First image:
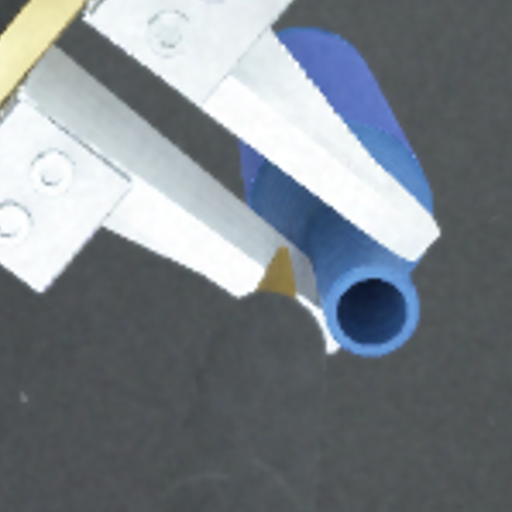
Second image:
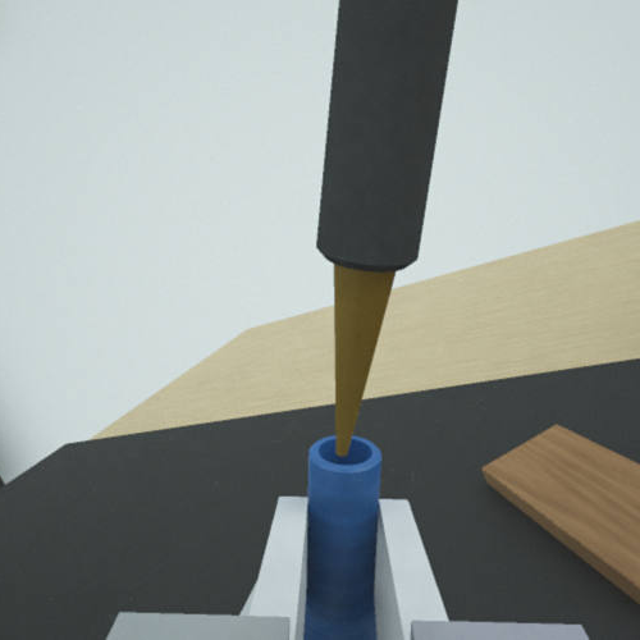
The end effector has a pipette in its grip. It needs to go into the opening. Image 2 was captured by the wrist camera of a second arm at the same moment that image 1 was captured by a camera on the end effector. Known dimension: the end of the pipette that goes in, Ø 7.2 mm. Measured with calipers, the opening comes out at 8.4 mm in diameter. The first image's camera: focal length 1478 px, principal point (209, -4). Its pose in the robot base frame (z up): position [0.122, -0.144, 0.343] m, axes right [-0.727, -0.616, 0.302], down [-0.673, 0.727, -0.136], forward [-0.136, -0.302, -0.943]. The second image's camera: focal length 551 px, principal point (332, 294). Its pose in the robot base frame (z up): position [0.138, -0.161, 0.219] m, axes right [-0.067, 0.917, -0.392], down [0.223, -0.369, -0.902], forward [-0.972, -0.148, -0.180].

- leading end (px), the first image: (283, 252)
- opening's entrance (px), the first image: (372, 312)
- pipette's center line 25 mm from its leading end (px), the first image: (267, 343)
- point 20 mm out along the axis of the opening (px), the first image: (396, 387)
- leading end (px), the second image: (341, 453)
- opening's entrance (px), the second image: (345, 451)
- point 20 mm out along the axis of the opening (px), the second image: (349, 327)
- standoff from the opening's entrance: 8 mm
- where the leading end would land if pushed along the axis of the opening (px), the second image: (339, 510)
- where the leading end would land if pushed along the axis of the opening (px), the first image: (278, 227)
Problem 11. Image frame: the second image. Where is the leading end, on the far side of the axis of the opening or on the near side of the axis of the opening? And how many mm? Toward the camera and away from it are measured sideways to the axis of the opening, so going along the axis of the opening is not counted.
15 mm to the near side
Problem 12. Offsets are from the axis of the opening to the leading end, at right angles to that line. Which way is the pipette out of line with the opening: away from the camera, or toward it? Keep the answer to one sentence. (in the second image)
It is out of line toward the camera.
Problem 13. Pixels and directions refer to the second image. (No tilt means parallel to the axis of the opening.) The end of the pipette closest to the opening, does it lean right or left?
It leans left.
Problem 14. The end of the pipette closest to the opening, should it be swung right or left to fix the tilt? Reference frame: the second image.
It should be swung right.
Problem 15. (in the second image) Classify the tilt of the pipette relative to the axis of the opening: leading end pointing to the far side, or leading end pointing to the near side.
far side
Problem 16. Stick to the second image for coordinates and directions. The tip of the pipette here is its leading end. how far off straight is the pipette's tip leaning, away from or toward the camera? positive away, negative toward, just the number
+5.7°
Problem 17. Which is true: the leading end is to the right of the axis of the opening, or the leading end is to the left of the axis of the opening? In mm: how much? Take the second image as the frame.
0 mm
